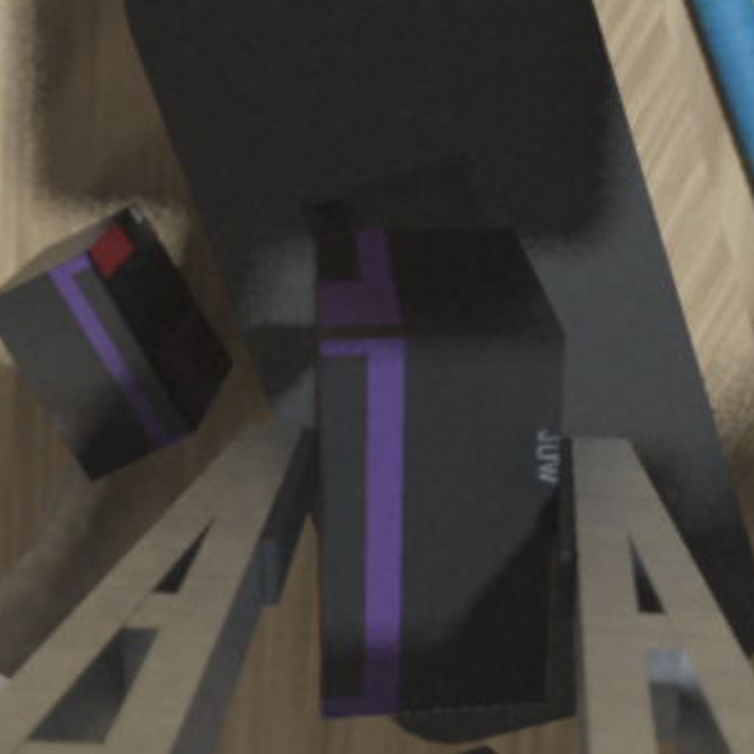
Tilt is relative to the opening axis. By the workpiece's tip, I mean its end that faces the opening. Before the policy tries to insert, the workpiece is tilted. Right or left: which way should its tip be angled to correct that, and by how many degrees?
Right, 9.8 degrees
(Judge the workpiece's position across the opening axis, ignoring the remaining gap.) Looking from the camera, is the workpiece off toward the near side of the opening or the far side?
Near side
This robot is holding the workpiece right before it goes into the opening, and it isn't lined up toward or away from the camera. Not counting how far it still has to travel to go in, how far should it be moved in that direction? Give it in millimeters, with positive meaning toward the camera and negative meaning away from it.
-6.3 mm
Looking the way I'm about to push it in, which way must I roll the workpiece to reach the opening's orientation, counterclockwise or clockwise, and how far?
Counterclockwise, 18.8°.
